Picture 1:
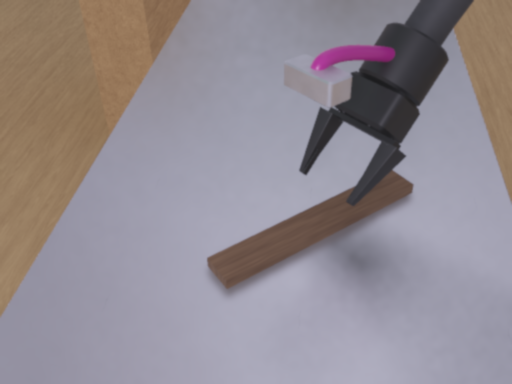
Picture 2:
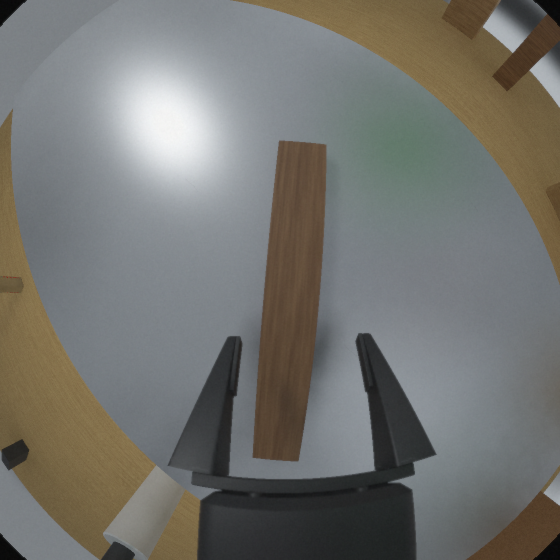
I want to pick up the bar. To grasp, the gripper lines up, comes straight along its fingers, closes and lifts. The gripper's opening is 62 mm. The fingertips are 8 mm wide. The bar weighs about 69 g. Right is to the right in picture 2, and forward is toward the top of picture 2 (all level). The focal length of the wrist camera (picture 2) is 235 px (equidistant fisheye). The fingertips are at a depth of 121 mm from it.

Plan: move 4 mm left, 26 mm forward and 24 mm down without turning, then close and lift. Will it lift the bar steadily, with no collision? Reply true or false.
false

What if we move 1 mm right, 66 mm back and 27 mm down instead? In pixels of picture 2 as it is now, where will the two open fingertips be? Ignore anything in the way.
(253, 419) and (340, 417)

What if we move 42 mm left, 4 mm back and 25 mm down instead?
(188, 334) and (279, 336)
